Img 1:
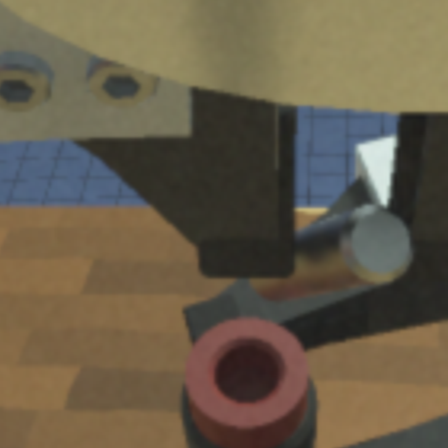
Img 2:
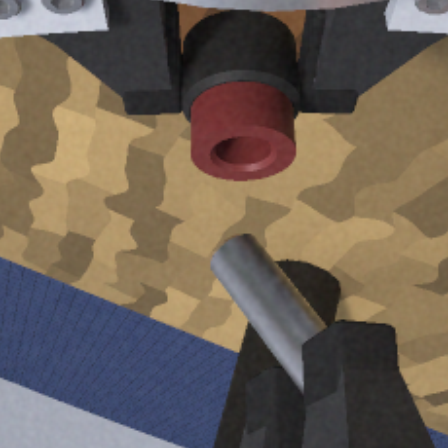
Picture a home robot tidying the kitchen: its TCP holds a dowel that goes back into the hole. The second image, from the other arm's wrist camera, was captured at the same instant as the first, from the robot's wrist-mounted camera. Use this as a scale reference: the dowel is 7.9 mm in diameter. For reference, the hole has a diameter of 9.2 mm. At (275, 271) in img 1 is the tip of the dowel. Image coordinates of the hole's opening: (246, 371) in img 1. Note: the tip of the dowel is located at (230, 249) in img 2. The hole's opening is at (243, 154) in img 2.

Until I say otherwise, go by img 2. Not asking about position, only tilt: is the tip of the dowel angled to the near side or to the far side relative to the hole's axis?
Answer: far side

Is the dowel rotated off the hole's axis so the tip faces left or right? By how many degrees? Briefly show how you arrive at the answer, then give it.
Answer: Tip at (230, 249)
10 mm back along its center line: (269, 300)
If it were straight, that would be at (231, 315)
The difference has a component of 37.8 px right
At about 7.25 px/mm, that's 37.8 / 7.25 = 5.2 mm
Its back end leans asin(5.2 / 10) = 31° that way, so its tip points left
Final answer: left, 31°

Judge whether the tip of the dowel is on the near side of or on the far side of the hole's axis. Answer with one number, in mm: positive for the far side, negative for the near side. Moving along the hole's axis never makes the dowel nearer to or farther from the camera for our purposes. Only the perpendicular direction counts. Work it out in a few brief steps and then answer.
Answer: Img 2: tip at (230, 249), hole at (243, 154)
Img 1: tip at (275, 271), hole at (246, 371)
Let g be the gap along the axis, d the offset away from img 2's camera, and s the offset to the right in img 2
s ≈ -2.4 mm
In img 2 it looks 13.5 mm out along the axis: 0.85 g + 0.53 d + 0.01 s = 13.5
In img 1 it looks 4.5 mm across the axis (right is positive): -0.97 d + 0.26 s = 4.5
Solving: g = 19.2 mm, d = -5.3 mm
Final answer: -5.3

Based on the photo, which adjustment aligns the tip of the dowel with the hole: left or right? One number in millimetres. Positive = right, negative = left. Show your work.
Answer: Tip at (230, 249), hole at (243, 154)
Gap along the axis ≈ 19.2 mm
Pushed straight in, it lands at (227, 137)
Its miss has a component of 15.5 px left
Scale that way ≈ 6.32 px/mm
Offset = 15.5 / 6.32 = 2.5 mm
Final answer: 2.5
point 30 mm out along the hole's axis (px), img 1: (238, 250)
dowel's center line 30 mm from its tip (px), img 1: (365, 246)
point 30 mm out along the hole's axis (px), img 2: (249, 332)
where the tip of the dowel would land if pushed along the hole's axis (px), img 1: (277, 345)

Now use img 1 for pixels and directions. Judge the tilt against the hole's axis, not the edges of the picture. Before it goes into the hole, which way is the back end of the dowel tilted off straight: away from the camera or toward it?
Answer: The back end is tilted 29° toward the camera.
